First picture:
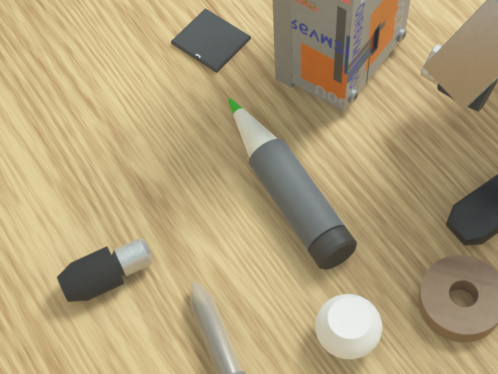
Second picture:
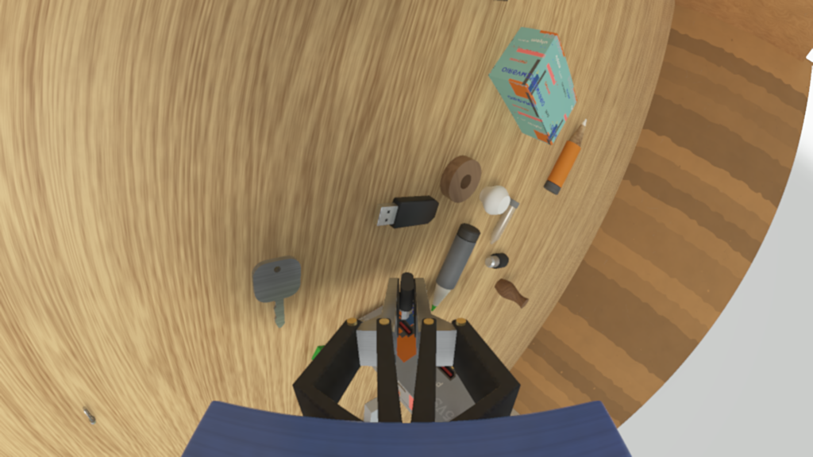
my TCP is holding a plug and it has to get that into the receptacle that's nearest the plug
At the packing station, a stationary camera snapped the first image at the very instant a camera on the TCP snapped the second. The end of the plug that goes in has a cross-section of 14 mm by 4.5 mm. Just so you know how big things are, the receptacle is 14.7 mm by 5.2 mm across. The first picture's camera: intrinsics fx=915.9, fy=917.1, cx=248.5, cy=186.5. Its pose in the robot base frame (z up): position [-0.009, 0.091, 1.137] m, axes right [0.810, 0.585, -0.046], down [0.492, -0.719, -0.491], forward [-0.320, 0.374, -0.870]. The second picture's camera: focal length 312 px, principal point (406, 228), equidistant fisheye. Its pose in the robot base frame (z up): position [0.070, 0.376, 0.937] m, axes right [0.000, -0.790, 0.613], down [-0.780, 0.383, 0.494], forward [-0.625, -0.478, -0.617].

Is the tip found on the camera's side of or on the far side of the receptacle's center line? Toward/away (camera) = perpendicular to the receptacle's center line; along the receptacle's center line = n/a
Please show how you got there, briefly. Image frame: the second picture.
The second picture: tip at (405, 311), receptacle at (405, 326)
The first picture: tip at (428, 59), receptacle at (374, 41)
Let g be the gap along the axis, d the offset away from the second picture's camera, and s the offset to the right in the second picture
s ≈ 0.1 mm
In the second picture it looks 10.1 mm out along the axis: 0.55 g + 0.84 d = 10.1
In the first picture it looks 22.2 mm out along the axis: 0.96 g + 0.08 d - 0.27 s = 22.2
Solving: g = 23.4 mm, d = -3.3 mm
Answer: camera's side

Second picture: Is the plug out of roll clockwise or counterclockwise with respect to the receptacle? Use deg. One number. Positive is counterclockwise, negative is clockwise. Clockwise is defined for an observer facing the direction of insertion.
-38

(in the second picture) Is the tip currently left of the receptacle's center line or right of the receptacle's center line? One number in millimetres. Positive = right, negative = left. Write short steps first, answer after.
Tip at (405, 311), receptacle at (405, 326)
Gap along the axis ≈ 23.5 mm
Pushed straight in, it lands at (405, 330)
Its miss has a component of 0.2 px right
Scale that way ≈ 1.44 px/mm
Offset = 0.2 / 1.44 = 0.1 mm
Answer: +0.1

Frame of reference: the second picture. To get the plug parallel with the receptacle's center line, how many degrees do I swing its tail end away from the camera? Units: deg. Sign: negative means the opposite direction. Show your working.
If it were straight, the plug would be seen about 36° from end-on
It's seen about 39° from end-on
Its tail end leans 39 - 36 = 3° away from the camera, so its tip points towards the camera
Answer: -3

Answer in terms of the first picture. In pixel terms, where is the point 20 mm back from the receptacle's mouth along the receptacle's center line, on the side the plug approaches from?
(417, 63)

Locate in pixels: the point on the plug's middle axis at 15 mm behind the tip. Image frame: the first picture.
(460, 78)

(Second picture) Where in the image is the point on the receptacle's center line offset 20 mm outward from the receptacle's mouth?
(404, 310)

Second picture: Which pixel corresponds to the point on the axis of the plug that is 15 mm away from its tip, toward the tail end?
(406, 295)

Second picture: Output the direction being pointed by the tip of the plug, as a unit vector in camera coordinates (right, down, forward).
[-0.05, 0.81, 0.59]

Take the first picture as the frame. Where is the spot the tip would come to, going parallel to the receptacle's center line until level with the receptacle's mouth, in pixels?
(377, 33)
